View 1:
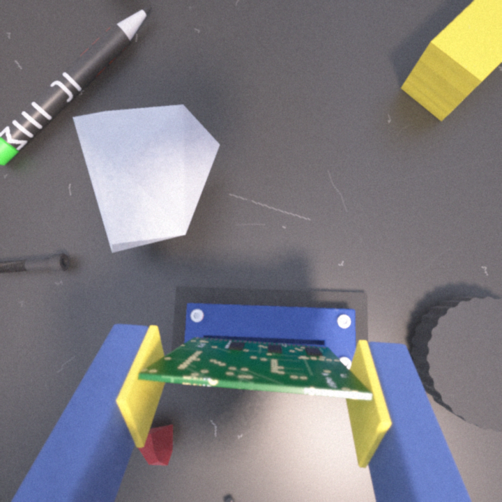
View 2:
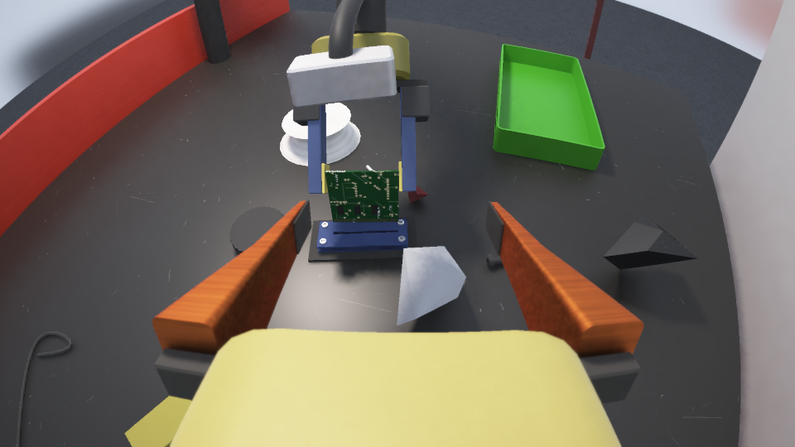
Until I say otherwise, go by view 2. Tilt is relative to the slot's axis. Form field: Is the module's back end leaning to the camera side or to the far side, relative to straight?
The back end leans 1.9° to the far side.

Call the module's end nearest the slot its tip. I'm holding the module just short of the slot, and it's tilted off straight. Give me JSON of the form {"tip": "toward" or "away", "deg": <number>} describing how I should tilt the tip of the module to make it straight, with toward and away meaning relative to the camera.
{"tip": "away", "deg": 1.9}

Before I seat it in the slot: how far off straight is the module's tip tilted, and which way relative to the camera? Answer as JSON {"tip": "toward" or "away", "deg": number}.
{"tip": "toward", "deg": 1.9}

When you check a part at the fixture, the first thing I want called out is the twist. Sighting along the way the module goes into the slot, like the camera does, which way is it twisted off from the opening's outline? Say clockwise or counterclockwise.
clockwise

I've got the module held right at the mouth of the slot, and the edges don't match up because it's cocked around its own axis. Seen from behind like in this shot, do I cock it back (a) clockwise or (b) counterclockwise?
b

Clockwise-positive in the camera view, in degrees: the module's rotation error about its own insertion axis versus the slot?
1.6°

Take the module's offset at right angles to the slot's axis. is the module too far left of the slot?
no

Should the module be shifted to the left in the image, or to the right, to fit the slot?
It should be shifted to the left.

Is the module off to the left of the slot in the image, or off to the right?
It's off to the right.
